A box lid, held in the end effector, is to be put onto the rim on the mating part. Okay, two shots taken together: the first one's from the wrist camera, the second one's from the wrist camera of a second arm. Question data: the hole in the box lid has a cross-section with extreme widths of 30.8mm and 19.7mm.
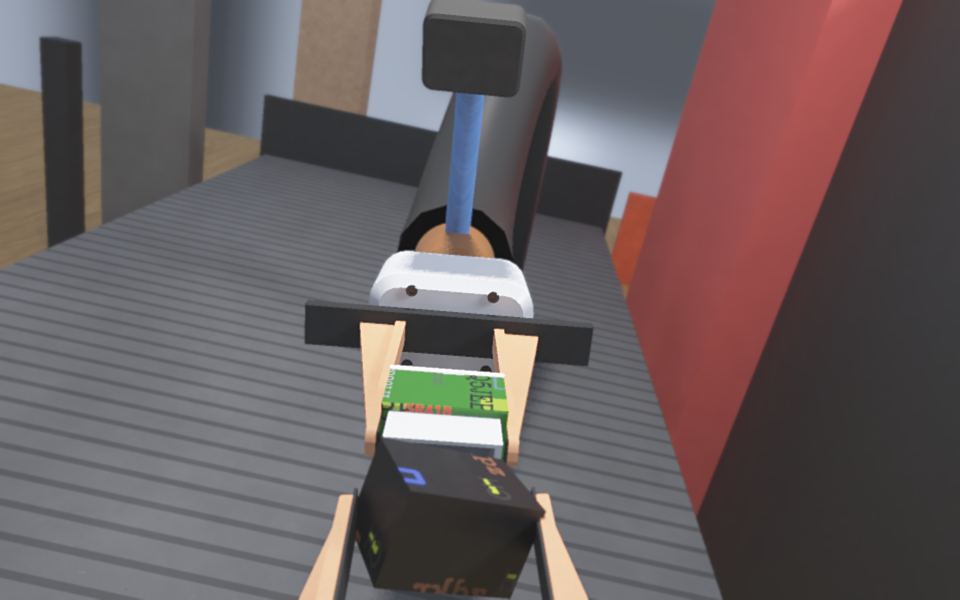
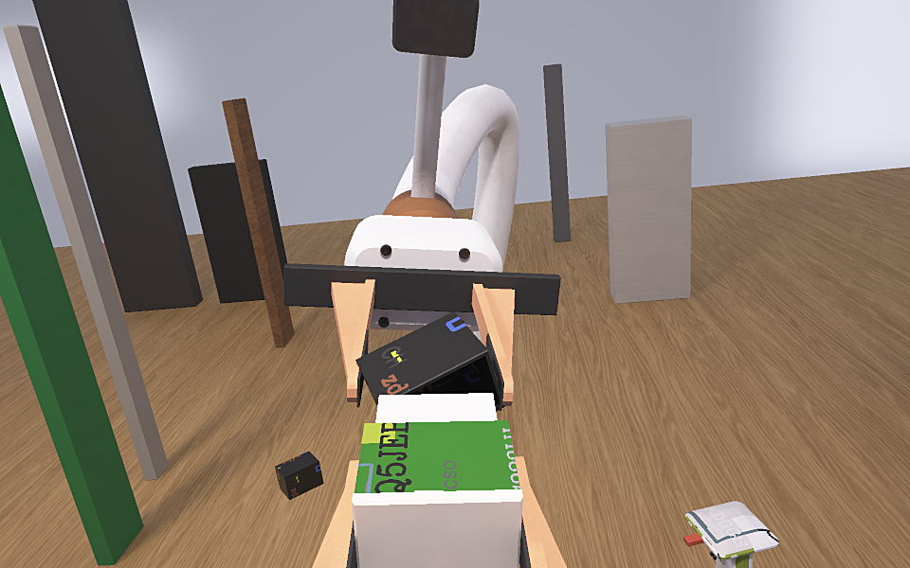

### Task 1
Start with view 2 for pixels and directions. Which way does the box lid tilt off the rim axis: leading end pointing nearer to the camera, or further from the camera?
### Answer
further
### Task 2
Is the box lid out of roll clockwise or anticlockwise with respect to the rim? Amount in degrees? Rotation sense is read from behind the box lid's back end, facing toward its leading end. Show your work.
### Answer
Across its leading end, its midline runs from [392, 434] to [497, 379]
Matched to the rim, that would run from [389, 420] to [499, 392]
So it's rolled about 17° clockwise
So: clockwise, 17°
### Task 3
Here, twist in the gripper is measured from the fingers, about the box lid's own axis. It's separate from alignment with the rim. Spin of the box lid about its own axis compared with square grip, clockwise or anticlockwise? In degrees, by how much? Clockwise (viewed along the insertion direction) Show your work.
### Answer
Across its leading end, its midline runs from [392, 434] to [497, 379]
Square in the fingers, that would run from [389, 417] to [499, 396]
So it's rolled about 21° clockwise
So: clockwise, 21°
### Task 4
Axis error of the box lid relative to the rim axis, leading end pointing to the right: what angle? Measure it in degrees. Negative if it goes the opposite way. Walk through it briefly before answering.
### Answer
Leading end at [446, 406]
20 mm back along its center line: [421, 369]
If it were straight, that would be at [444, 368]
The difference has a component of 23.4 px to the left
At about 3.24 px/mm, that's 23.4 / 3.24 = 7.2 mm
Its back end leans asin(7.2 / 20) = 21° that way, so its leading end points to the right
So: 21
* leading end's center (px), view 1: [427, 489]
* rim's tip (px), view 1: [440, 474]
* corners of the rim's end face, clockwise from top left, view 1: [383, 436], [502, 444], [495, 510], [379, 502]
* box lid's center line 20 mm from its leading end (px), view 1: [456, 536]
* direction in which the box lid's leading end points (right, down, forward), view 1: [-0.38, -0.27, 0.88]
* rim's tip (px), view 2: [436, 423]
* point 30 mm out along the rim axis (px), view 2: [435, 364]
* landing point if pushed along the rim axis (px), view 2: [446, 422]
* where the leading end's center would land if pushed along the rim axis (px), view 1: [429, 472]
